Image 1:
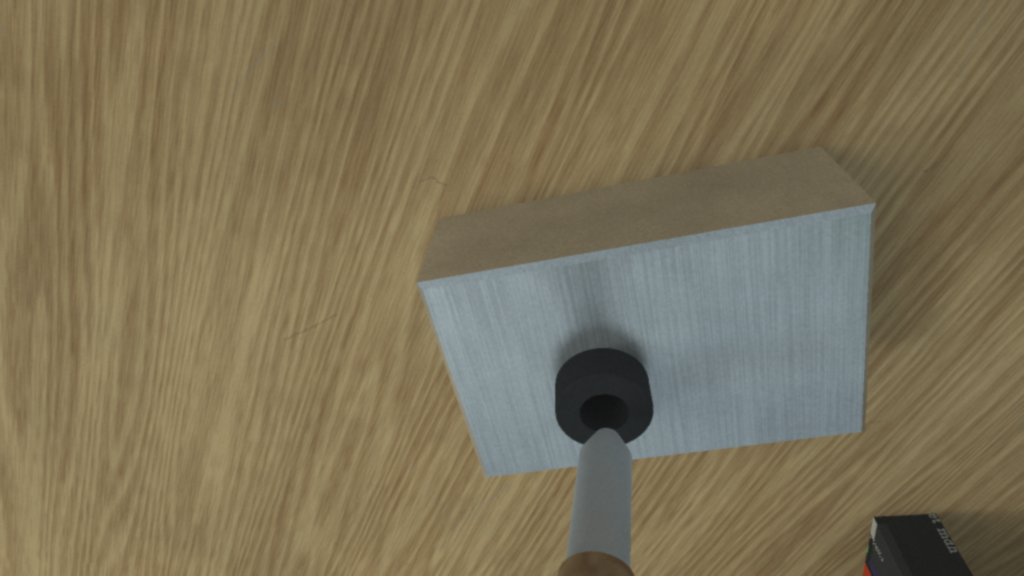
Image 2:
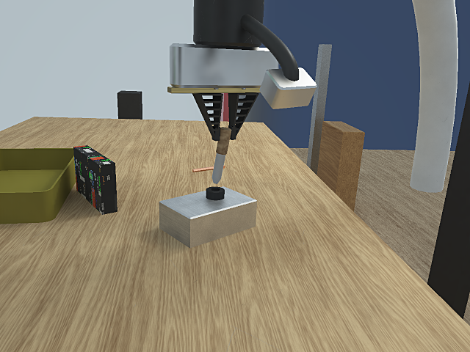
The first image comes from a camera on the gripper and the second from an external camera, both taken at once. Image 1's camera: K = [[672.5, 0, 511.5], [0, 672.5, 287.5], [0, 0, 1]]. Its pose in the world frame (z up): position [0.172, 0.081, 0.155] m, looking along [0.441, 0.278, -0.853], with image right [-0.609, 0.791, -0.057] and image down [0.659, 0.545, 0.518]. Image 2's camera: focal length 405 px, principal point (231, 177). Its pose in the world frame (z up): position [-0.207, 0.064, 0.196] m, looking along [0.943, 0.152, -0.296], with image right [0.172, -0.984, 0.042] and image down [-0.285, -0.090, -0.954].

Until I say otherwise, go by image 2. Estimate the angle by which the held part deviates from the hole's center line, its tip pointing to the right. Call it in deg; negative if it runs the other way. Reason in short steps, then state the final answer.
Tip at (215, 183)
50 mm back along its center line: (223, 143)
If it were straight, that would be at (216, 142)
The difference has a component of 6.4 px to the right
At about 0.86 px/mm, that's 6.4 / 0.86 = 7.4 mm
Its back end leans asin(7.4 / 50) = 9° that way, so its tip points to the left
Final answer: -9

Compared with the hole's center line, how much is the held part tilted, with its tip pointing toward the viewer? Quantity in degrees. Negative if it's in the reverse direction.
-2
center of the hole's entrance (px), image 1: (604, 413)
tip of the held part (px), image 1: (606, 438)
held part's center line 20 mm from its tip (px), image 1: (602, 502)
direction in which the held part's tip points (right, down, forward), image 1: [0.17, -0.42, 0.89]
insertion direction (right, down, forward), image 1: [0.06, -0.52, 0.85]
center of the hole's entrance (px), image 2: (215, 189)
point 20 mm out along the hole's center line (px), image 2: (215, 173)
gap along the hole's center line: 8.2 mm
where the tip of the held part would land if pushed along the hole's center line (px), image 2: (215, 189)
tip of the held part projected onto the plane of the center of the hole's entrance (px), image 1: (604, 413)
